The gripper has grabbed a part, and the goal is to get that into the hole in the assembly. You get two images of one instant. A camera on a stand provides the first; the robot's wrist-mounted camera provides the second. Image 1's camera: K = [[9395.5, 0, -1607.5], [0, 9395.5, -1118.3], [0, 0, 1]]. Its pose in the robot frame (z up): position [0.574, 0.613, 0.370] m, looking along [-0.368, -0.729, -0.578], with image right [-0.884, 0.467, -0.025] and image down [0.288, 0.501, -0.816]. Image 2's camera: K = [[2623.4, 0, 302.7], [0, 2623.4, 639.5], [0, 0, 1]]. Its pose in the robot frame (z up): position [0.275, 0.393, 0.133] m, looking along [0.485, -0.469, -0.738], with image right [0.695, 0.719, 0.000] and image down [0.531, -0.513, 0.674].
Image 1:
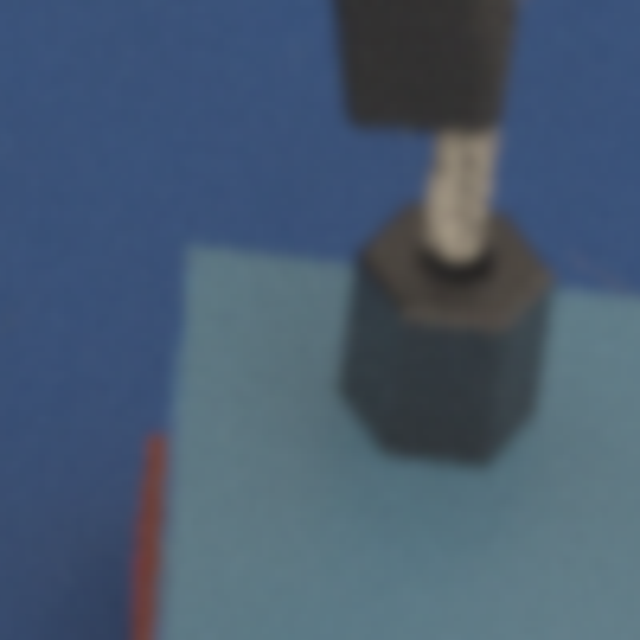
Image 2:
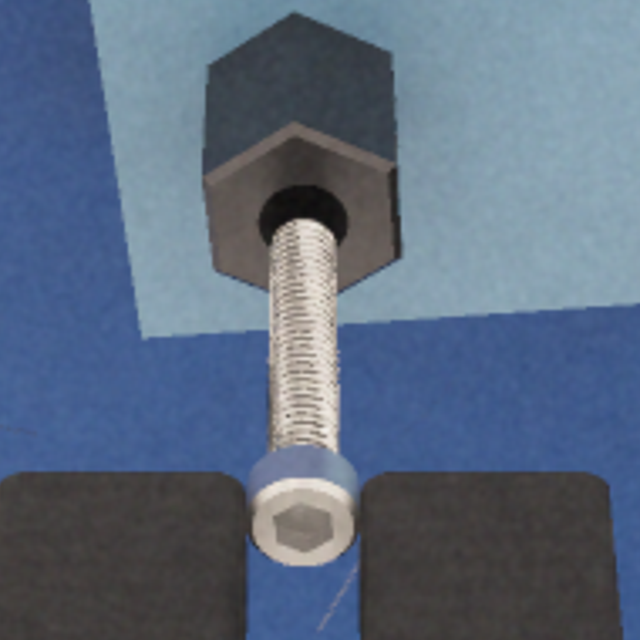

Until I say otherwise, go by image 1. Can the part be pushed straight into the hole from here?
Yes. It's lined up and straight, so slide it straight in.
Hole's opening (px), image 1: [456, 259]
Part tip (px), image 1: [452, 239]
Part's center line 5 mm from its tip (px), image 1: [462, 167]
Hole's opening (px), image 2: [303, 223]
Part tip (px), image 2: [303, 244]
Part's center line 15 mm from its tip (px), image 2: [303, 449]
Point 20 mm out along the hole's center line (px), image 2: [303, 500]
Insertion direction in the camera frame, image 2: [0.00, -0.67, 0.74]
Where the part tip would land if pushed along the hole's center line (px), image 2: [303, 229]
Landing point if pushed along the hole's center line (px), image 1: [449, 258]
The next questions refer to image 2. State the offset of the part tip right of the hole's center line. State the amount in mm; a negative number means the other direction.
0.0
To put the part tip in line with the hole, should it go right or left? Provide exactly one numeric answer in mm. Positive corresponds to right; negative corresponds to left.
0.0
